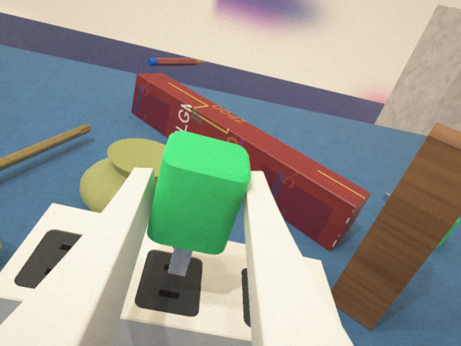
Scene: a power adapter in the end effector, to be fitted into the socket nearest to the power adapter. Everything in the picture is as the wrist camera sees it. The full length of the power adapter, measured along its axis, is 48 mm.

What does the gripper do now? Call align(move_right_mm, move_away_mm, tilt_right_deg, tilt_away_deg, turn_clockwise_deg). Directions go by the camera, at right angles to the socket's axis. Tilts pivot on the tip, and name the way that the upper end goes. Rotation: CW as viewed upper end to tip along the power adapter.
align(-0.5, -0.4, 0, 0, 0)
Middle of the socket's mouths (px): (171, 280)
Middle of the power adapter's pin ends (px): (178, 260)
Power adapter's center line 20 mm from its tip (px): (190, 220)
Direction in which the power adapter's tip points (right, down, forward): [-0.27, 0.83, 0.48]
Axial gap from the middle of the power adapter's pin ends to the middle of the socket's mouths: 10.4 mm
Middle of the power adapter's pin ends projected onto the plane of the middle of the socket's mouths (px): (173, 279)
